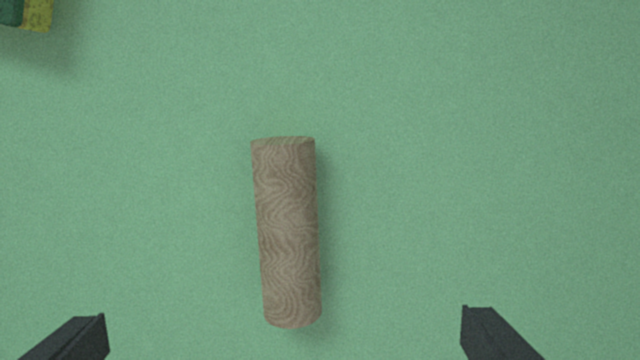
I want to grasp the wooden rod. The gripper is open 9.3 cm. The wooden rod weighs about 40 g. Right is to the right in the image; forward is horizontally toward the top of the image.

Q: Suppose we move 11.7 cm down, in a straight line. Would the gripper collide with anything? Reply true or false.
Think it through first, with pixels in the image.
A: Path of the gripper's tip: (284, 327) to (301, 201)
Height above the table: 11.1 cm to -0.6 cm
After 11.1 cm, a finger hits the table at (390, 192).
Answer: true

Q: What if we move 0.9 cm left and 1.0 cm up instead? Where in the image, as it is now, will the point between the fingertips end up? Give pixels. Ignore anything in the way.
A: (243, 352)
